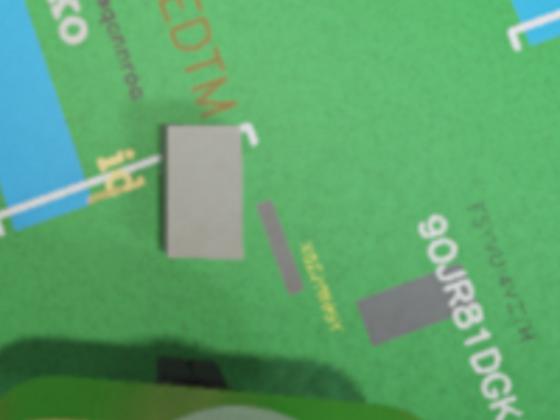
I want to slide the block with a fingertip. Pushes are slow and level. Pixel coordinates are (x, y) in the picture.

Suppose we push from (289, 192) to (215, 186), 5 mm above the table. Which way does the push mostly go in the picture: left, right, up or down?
left

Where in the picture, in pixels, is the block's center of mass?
(200, 187)

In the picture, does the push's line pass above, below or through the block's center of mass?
Through it

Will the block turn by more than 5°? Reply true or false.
false
